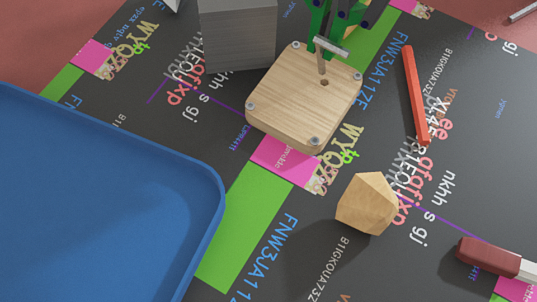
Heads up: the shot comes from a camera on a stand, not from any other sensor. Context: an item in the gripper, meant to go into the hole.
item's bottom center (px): (322, 71)
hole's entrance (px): (324, 82)
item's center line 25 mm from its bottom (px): (321, 59)
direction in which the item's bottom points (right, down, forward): [0.12, 0.20, 0.97]
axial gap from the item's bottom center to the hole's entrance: 7.0 mm
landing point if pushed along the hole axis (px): (321, 77)
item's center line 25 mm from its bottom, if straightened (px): (326, 50)

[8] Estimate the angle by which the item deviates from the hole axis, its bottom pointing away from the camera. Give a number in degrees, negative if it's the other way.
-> 17

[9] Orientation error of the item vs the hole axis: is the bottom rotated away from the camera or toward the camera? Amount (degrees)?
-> 17 degrees away

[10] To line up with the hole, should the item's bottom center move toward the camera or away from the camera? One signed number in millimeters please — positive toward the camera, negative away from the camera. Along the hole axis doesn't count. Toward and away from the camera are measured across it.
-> 3.6

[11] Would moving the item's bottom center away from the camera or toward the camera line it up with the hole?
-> toward

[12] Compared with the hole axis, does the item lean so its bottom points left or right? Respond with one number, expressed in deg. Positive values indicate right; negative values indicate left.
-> 5

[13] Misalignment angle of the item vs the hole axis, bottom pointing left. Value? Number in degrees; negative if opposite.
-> -5

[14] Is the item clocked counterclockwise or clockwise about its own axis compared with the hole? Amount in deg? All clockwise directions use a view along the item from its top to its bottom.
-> Can't tell exactly from this view: somewhere between 25 degrees clockwise and 9 degrees counterclockwise. A closer look or another angle would help.

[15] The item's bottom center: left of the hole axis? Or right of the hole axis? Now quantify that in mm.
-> 2.9 mm left

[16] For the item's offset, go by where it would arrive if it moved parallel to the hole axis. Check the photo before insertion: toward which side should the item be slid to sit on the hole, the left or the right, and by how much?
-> The right, 2.9 mm
